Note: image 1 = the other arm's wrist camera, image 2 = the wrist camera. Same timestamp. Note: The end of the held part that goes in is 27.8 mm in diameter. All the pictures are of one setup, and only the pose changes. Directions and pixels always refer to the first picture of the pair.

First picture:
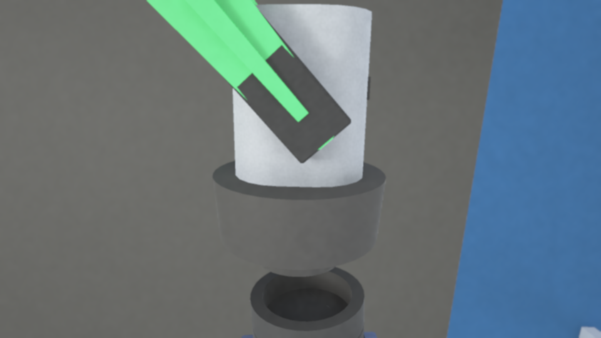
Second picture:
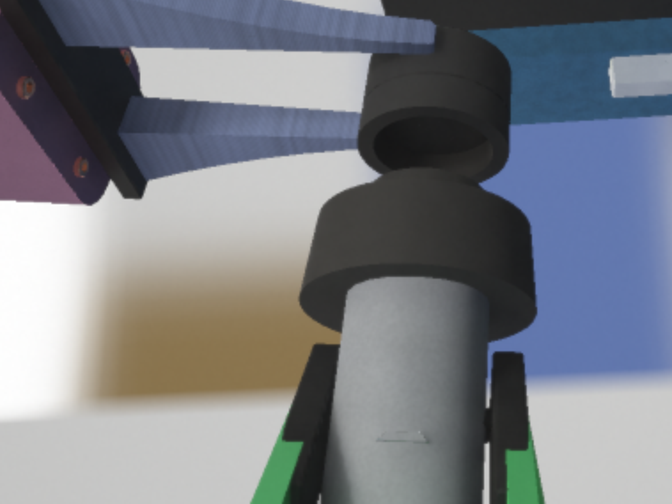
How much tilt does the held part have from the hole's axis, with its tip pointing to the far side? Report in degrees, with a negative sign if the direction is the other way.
0
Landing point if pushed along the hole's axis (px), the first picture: (299, 292)

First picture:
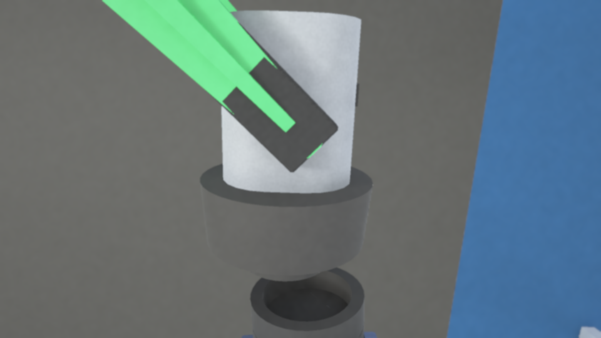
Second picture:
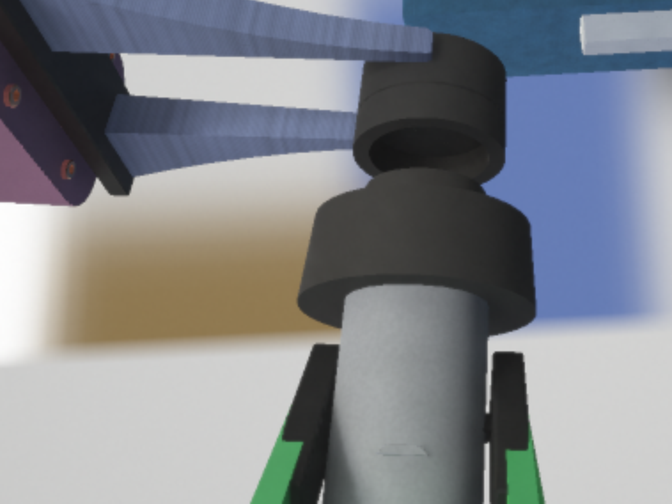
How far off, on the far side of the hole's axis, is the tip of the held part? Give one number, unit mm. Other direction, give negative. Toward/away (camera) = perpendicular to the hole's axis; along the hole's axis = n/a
0.4
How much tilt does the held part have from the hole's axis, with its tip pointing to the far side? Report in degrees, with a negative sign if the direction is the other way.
0
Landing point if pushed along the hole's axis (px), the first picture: (287, 292)

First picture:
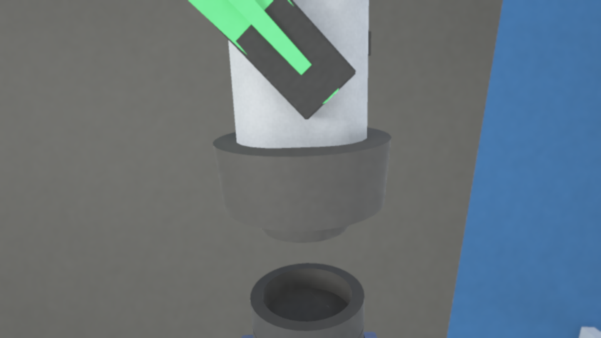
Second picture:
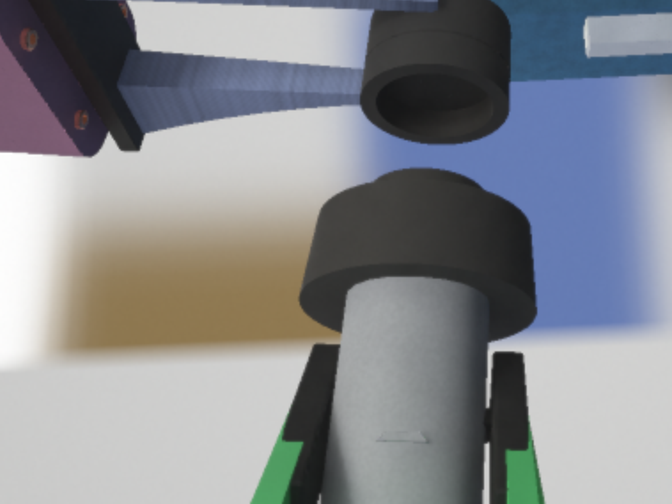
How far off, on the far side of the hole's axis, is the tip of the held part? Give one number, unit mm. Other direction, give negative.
0.0
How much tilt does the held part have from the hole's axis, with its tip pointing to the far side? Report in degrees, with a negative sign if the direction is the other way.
0
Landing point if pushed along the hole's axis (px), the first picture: (307, 291)

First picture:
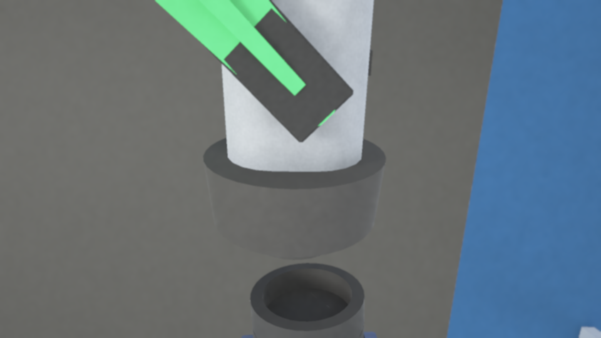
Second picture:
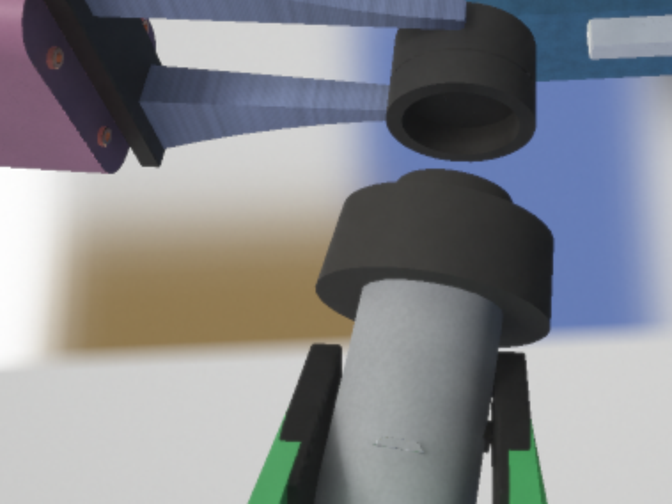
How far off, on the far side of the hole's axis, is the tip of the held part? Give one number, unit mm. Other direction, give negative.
-0.4
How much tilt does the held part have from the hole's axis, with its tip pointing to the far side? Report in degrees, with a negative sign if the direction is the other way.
7
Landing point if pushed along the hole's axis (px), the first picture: (297, 293)

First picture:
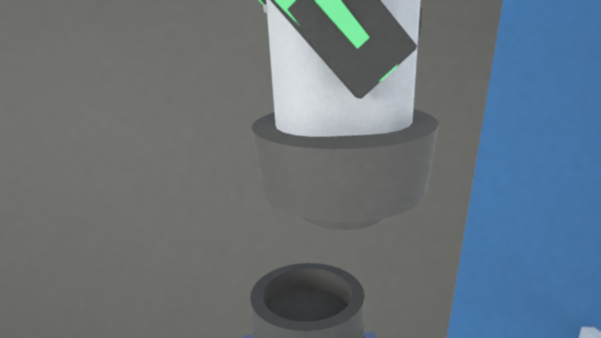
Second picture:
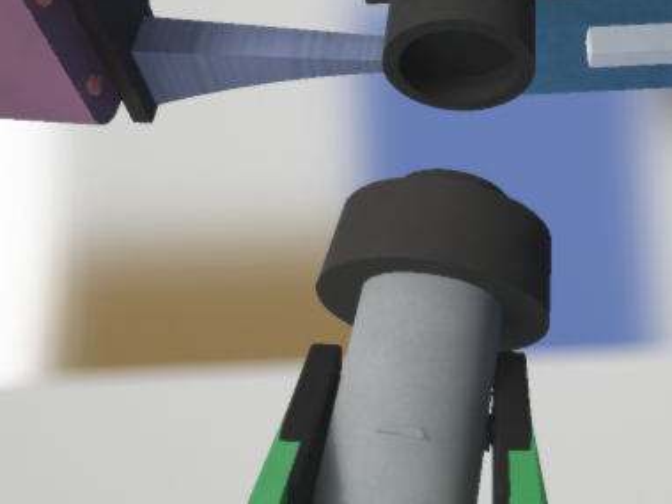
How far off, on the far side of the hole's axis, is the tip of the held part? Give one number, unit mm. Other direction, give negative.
0.8
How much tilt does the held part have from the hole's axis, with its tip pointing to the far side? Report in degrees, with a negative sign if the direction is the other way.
6
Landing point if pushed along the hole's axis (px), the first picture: (343, 290)

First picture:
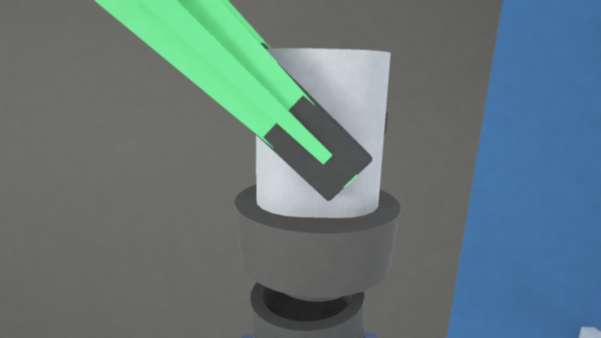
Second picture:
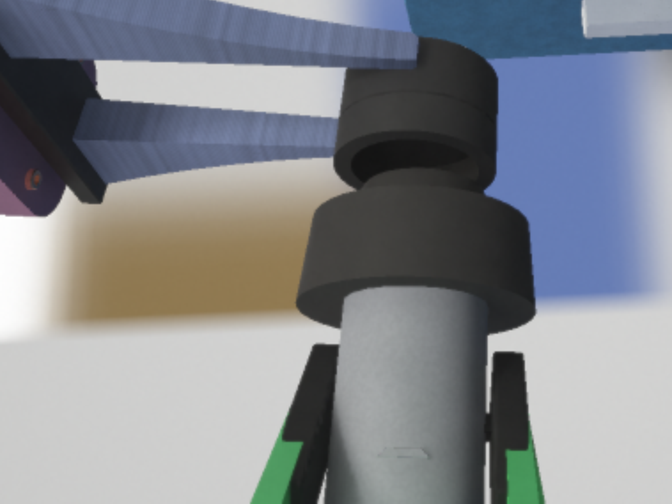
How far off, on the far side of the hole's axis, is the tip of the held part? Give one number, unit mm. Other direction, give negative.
2.2
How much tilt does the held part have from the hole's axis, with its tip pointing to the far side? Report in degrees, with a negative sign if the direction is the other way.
-1
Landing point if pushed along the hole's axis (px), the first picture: (314, 287)
